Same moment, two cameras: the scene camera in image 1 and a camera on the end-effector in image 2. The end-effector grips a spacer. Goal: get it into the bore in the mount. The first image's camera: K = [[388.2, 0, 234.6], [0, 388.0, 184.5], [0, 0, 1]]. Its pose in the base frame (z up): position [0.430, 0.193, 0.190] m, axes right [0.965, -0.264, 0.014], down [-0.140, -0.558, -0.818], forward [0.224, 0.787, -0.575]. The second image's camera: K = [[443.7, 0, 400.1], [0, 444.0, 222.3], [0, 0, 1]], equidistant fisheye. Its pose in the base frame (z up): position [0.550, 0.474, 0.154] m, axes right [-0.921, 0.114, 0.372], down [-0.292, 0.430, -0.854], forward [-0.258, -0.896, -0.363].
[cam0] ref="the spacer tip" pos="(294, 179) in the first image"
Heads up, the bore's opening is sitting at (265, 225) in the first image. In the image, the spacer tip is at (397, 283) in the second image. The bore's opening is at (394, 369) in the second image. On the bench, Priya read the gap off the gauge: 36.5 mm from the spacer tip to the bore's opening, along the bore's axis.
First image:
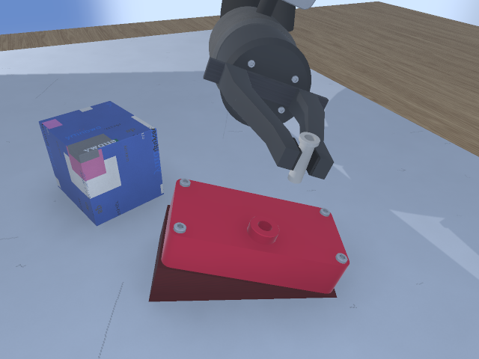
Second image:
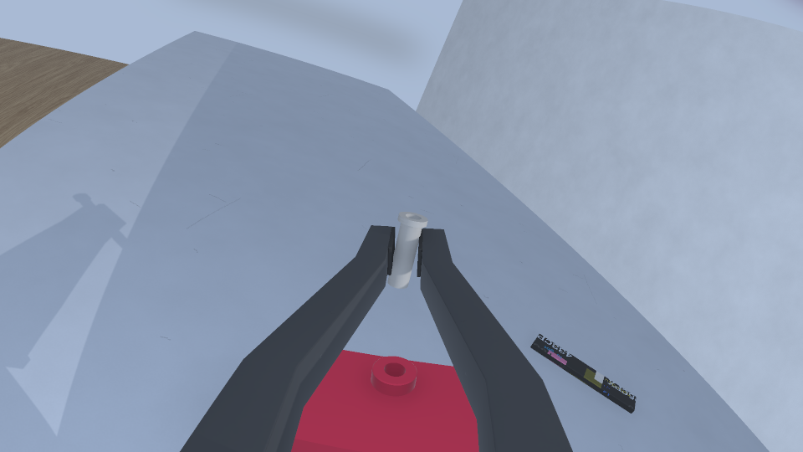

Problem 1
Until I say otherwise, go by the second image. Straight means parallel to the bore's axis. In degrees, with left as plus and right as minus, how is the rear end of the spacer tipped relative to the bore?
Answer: -5.3°
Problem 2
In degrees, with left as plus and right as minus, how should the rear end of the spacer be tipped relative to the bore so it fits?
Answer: +5.3°
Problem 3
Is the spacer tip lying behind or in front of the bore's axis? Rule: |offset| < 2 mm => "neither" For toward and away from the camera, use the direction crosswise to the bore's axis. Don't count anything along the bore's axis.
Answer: behind
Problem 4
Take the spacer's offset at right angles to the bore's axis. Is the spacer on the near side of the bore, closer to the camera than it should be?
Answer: No
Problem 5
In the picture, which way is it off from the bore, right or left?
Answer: left
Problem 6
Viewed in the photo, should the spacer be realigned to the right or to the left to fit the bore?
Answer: Right
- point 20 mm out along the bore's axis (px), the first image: (276, 198)
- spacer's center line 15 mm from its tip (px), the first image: (303, 155)
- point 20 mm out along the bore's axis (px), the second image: (400, 328)
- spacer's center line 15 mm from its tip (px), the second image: (406, 245)
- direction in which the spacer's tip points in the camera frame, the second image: [-0.21, 0.93, 0.30]
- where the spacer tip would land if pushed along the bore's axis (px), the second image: (387, 363)
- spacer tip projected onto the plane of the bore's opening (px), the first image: (271, 230)
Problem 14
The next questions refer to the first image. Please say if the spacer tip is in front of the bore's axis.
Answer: yes
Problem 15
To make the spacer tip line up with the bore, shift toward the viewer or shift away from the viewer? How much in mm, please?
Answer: 2 mm away
